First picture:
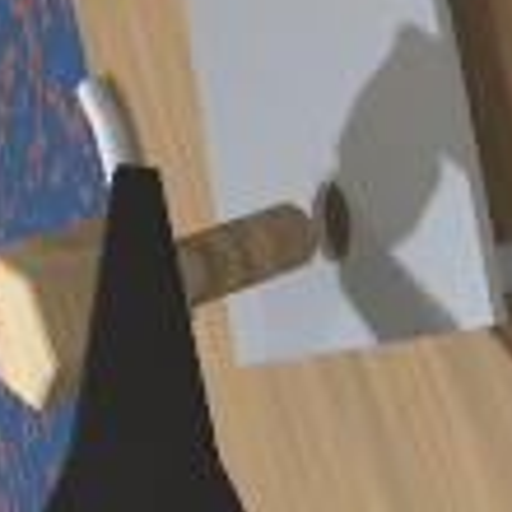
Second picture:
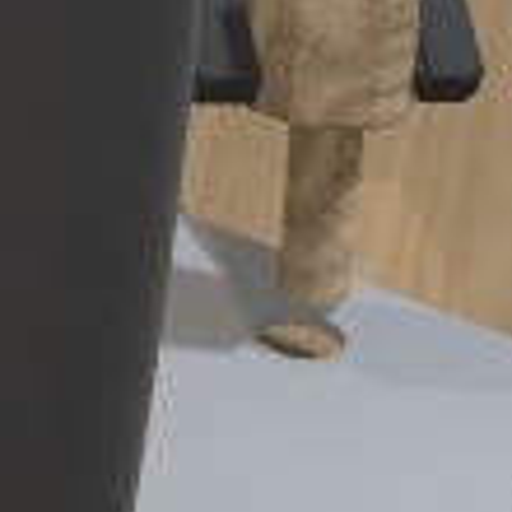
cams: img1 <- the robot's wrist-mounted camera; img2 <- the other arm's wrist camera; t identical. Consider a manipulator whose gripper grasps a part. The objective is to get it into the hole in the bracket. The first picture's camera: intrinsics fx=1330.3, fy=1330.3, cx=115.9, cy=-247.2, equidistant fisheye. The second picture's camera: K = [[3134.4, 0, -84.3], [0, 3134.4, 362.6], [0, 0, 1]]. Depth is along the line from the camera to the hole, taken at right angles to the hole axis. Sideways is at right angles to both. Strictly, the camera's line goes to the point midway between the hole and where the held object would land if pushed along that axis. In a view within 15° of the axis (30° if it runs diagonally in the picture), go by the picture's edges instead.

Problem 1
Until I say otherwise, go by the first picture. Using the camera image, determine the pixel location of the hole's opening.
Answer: (330, 222)
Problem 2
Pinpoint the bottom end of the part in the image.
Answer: (293, 234)
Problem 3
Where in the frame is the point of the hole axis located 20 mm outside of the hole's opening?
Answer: (169, 240)
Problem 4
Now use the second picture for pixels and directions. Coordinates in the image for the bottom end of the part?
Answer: (313, 295)
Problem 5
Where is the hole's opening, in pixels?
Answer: (301, 335)
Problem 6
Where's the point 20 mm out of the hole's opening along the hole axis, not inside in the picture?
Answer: (328, 176)
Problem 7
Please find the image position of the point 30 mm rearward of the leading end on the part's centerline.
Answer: (335, 23)
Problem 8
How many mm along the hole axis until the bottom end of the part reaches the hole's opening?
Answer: 4.8 mm
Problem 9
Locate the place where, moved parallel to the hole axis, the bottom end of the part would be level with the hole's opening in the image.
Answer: (306, 333)
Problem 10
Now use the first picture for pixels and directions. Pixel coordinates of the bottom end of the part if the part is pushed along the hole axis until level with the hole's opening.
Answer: (331, 229)
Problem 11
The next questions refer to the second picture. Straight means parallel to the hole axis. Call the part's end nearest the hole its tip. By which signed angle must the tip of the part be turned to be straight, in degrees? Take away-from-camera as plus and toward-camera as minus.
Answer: +15°
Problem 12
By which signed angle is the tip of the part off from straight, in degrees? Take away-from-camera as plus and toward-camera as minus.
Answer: -15°
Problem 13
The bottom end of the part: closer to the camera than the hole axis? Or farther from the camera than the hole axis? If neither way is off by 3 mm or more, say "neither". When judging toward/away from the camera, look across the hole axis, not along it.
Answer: neither
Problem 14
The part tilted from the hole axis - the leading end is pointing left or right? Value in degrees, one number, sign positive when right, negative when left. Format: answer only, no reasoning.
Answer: 5
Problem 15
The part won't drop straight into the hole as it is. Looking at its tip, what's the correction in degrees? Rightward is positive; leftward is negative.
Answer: -5°
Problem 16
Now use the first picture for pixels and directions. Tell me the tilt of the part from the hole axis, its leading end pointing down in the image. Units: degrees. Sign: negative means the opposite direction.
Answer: -11
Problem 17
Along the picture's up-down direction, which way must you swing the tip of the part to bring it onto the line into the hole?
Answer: Downward
